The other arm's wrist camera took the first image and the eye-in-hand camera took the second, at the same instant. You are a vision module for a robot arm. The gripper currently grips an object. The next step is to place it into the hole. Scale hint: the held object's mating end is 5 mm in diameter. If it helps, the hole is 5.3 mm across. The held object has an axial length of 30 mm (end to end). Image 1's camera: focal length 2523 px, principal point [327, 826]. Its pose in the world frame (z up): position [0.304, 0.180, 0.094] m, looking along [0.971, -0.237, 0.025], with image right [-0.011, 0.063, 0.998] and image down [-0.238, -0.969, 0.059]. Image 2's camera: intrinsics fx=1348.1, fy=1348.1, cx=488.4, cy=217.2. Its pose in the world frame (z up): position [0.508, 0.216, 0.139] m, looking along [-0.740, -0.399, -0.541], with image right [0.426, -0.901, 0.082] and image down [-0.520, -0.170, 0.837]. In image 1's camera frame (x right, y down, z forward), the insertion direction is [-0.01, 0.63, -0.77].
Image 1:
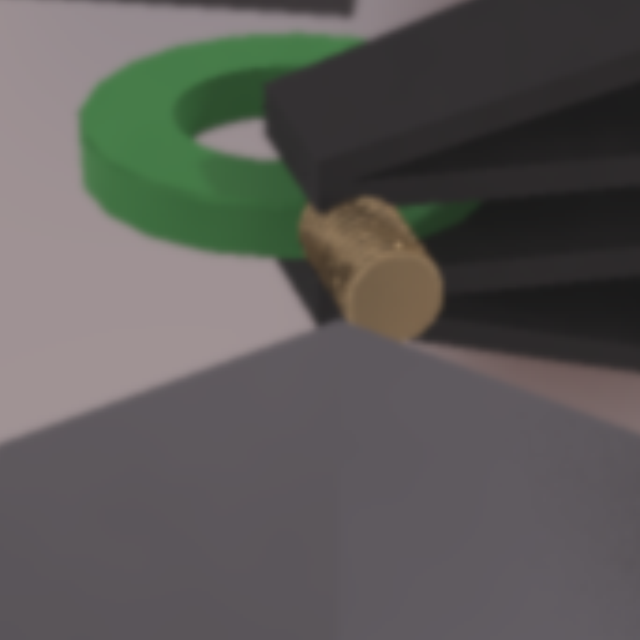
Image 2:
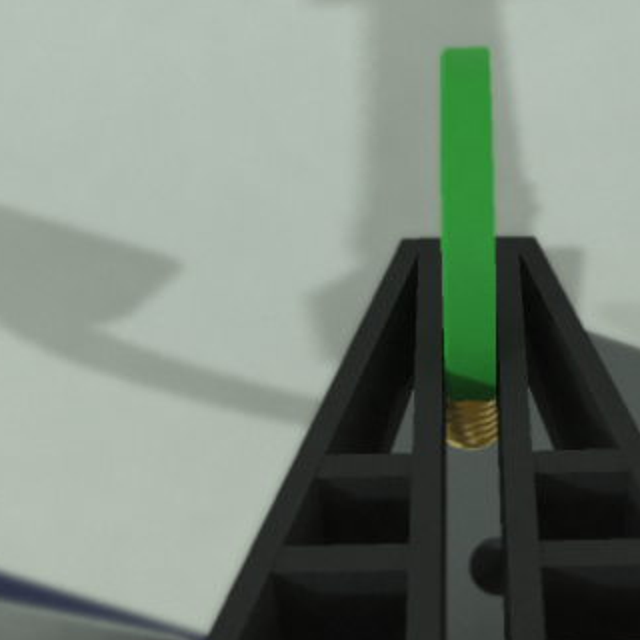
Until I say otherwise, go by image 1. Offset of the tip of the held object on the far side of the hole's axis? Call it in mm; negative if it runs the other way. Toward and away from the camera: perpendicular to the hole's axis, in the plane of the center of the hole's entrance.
-2

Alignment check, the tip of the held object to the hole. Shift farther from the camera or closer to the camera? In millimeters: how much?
Farther, 2 mm

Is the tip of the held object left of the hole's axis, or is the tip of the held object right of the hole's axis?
Left

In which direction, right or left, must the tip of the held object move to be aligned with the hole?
Right

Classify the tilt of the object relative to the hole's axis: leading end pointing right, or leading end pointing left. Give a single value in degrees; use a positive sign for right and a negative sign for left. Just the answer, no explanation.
16

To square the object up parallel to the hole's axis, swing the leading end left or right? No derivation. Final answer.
Left
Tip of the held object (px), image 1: [395, 300]
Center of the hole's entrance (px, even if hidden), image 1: [475, 594]
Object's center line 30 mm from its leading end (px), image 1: [238, 62]
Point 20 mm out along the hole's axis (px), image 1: [459, 357]
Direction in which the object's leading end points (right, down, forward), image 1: [0.28, 0.60, -0.75]
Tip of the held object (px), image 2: [471, 425]
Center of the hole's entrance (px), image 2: [499, 566]
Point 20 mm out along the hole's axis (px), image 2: [499, 474]
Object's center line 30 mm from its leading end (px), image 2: [465, 85]
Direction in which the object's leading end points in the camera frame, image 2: [0.00, 0.76, 0.64]
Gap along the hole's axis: 22 mm
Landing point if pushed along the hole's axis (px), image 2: [475, 532]
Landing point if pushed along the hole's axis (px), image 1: [402, 553]

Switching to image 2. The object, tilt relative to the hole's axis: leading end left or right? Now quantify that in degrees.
0 degrees

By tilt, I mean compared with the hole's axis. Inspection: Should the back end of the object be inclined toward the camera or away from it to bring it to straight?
The back end should be inclined 16° toward the camera.

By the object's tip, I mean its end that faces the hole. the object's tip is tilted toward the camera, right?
yes
